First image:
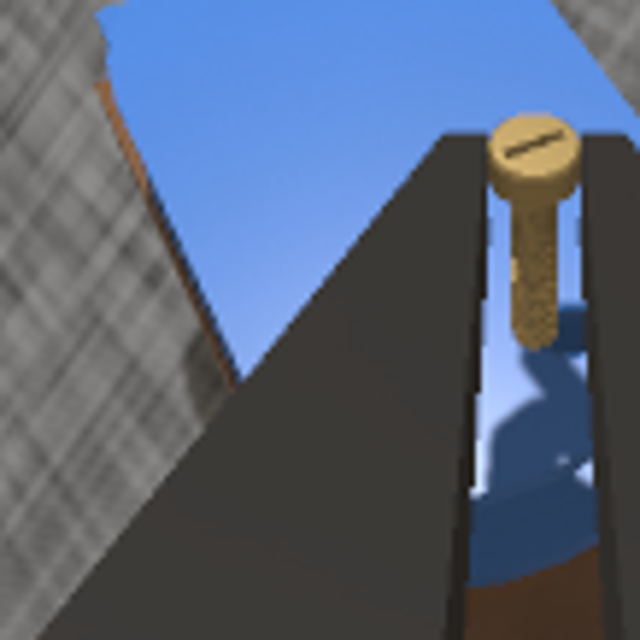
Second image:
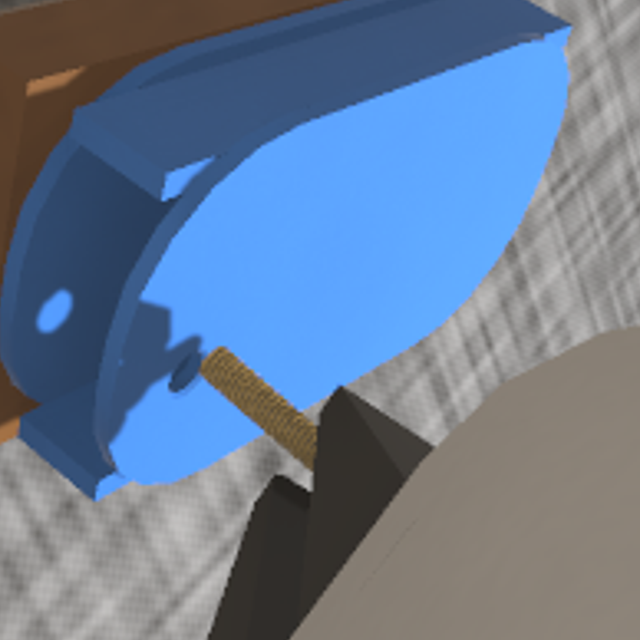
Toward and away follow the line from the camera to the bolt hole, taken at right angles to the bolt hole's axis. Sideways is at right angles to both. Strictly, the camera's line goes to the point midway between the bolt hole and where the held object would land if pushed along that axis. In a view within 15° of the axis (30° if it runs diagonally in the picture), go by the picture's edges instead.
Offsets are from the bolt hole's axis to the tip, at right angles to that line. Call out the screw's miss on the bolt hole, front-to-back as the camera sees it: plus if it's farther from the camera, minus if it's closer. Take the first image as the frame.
-1.3 mm

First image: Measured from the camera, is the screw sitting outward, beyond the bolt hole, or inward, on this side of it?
Inward

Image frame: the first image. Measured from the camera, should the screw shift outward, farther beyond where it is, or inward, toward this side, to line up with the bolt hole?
Outward

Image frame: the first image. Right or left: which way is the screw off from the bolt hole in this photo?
It's off to the left.

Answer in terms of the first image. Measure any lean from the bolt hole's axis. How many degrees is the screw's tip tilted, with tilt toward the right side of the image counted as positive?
-5°

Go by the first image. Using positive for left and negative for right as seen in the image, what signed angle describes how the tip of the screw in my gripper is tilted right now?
5°

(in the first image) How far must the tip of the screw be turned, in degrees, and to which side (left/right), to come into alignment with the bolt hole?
5 degrees, right

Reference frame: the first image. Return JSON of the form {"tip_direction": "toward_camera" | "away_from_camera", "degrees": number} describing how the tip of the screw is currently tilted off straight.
{"tip_direction": "toward_camera", "degrees": 4}
